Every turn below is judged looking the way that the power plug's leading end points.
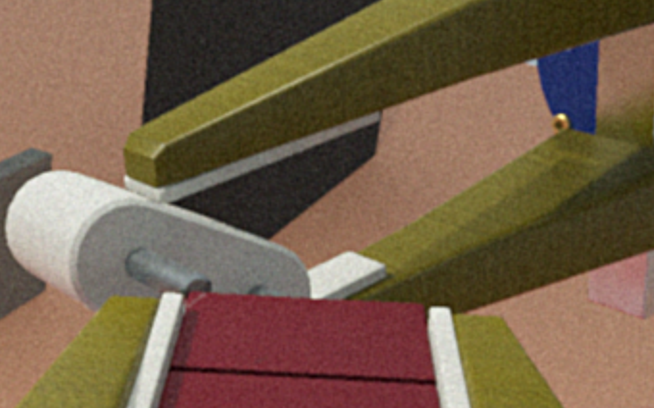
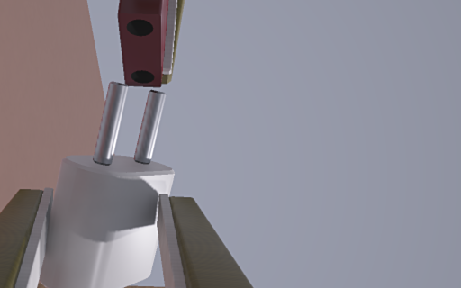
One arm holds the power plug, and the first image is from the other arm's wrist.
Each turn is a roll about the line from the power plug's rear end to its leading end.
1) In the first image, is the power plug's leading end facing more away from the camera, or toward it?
Toward

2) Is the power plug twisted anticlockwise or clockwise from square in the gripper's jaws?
Anticlockwise
